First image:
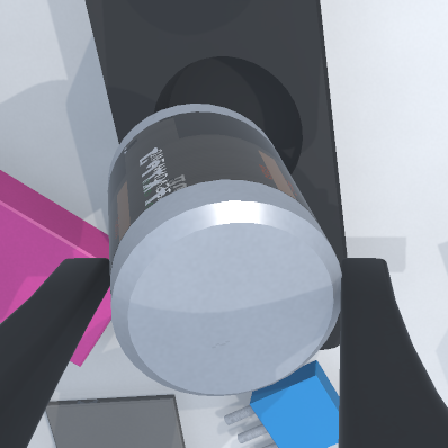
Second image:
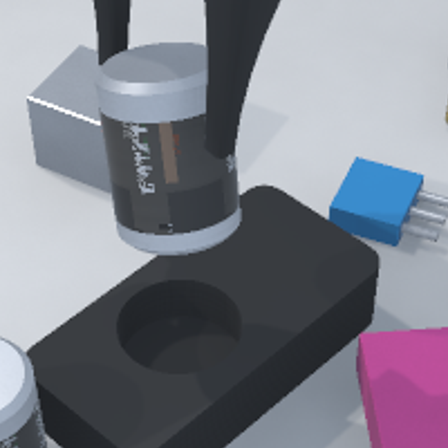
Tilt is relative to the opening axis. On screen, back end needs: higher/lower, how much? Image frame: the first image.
Higher, 8°
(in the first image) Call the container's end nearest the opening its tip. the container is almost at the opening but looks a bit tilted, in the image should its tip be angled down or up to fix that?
its tip should be angled down.
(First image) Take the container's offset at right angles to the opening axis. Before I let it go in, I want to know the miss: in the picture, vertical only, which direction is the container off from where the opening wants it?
Down
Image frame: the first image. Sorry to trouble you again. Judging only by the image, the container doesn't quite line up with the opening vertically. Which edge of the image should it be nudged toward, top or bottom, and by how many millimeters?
Top, 1 mm
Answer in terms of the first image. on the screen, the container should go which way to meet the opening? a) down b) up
b
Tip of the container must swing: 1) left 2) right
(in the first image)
2
